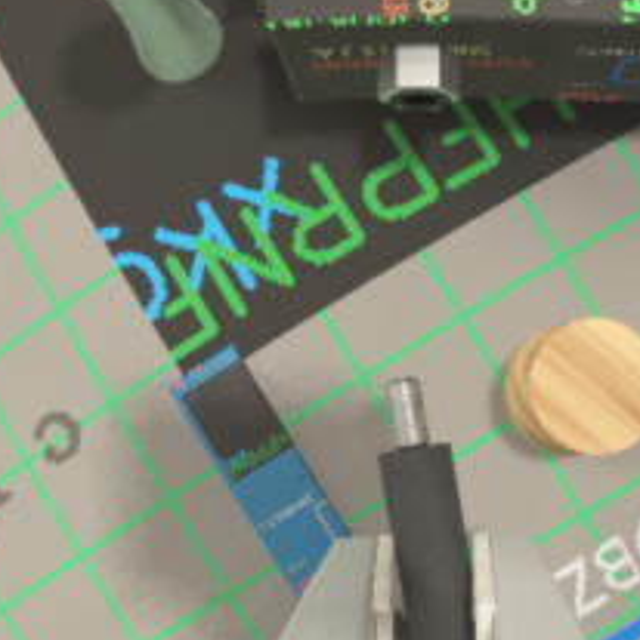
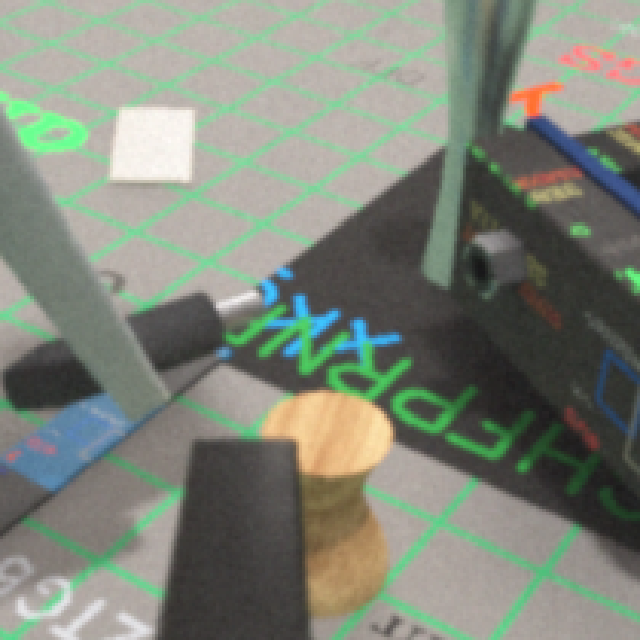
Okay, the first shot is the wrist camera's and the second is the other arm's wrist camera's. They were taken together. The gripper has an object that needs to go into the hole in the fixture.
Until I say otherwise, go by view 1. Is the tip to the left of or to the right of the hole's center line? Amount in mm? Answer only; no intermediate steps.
3 mm left
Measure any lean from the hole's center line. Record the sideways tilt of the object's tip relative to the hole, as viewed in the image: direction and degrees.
Left, 10°
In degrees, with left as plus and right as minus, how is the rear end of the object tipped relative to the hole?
-10°
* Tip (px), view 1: (401, 378)
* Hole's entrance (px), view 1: (419, 99)
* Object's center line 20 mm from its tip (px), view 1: (423, 505)
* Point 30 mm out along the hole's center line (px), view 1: (420, 282)
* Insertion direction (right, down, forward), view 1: [-0.01, -0.99, -0.11]
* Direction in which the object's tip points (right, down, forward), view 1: [-0.17, -0.98, -0.11]
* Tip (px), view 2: (260, 303)
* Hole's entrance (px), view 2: (479, 268)
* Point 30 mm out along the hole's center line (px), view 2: (342, 299)
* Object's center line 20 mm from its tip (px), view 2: (164, 336)
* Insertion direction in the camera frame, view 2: [0.88, -0.22, 0.42]
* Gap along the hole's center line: 45 mm
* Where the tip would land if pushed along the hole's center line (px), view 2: (472, 255)
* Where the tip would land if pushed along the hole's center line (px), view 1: (399, 97)
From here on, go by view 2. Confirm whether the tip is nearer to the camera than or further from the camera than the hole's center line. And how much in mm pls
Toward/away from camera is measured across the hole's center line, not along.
2 mm further
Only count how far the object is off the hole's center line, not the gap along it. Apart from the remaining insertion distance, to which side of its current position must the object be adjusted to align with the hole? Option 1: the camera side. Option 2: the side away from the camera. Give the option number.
1
